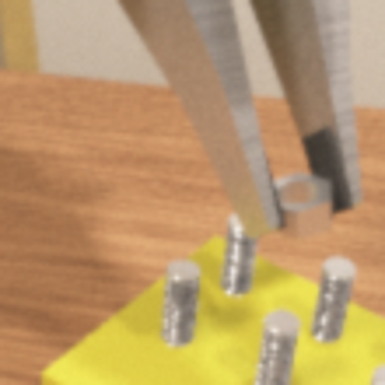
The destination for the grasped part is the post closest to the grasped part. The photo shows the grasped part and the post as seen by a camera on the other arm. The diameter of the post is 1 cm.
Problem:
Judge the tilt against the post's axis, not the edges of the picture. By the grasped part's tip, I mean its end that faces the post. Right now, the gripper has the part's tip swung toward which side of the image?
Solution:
Right

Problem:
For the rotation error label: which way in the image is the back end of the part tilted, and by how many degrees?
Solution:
Left, 10°

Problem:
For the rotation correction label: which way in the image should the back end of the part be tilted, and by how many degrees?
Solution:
Right, 10°
